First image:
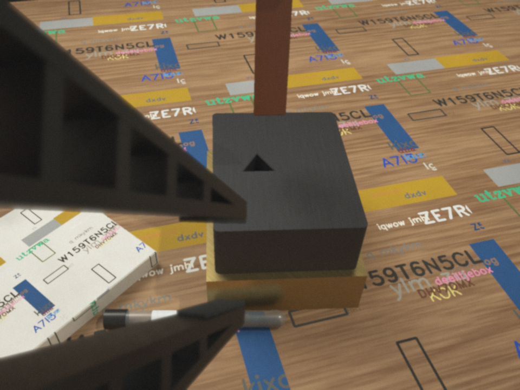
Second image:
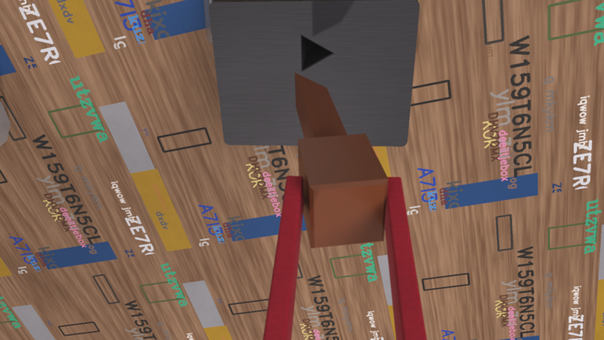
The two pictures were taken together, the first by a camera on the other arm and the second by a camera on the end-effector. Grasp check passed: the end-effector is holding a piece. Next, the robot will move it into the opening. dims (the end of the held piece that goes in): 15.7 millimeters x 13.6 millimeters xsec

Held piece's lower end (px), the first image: (268, 112)
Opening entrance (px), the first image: (258, 164)
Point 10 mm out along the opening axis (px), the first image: (258, 150)
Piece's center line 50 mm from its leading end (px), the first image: (272, 5)
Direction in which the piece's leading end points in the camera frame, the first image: [-0.02, 0.83, 0.55]
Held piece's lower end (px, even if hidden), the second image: (305, 88)
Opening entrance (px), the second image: (312, 53)
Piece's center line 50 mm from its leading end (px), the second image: (324, 143)
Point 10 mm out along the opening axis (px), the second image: (311, 60)
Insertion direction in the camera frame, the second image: [0.06, -0.51, 0.86]
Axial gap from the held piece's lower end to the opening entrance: 34.6 mm
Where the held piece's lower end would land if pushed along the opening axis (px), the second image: (309, 61)
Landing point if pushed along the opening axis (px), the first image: (265, 166)
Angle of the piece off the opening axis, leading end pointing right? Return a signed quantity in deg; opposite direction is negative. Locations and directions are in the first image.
1
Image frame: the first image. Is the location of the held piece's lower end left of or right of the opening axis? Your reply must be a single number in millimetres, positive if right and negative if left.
4.1
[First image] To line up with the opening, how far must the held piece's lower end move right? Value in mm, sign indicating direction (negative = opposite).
-4.1
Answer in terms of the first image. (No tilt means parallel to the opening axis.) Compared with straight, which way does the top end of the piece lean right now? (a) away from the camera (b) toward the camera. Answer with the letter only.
a
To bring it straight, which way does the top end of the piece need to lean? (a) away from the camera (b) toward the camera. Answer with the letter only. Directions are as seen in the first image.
b
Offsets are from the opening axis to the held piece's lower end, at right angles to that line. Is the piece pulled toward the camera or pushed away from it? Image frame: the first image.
pulled
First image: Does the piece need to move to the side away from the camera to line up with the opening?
Yes
